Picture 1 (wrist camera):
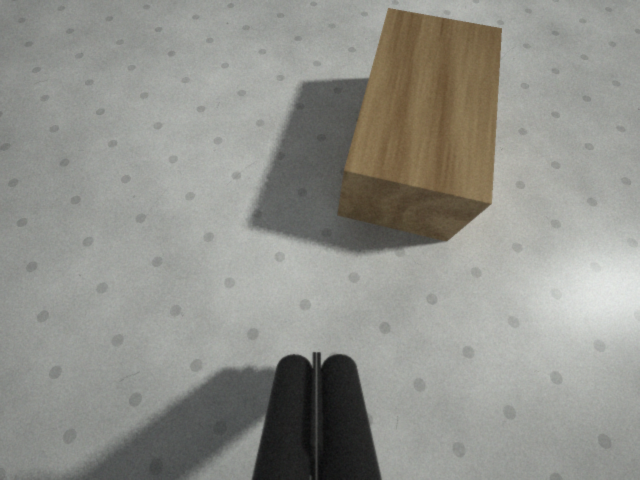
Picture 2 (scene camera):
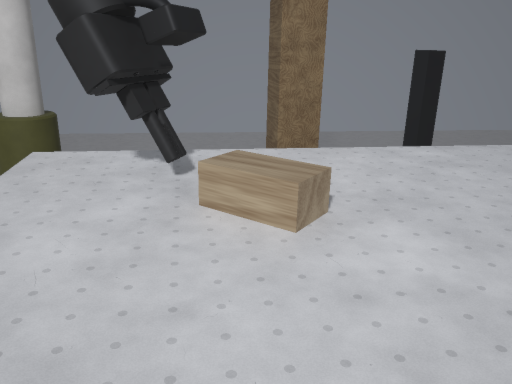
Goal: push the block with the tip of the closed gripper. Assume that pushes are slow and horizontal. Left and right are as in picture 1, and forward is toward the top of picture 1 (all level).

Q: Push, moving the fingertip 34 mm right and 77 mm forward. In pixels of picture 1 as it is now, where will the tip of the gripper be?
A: [397, 175]

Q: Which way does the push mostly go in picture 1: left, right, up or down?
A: up

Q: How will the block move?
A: It slides along with almost no turn.

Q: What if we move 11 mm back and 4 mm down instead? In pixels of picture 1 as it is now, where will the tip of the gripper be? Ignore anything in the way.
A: [316, 405]

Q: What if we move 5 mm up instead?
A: [316, 373]

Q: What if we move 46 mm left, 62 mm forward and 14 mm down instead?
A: [216, 219]
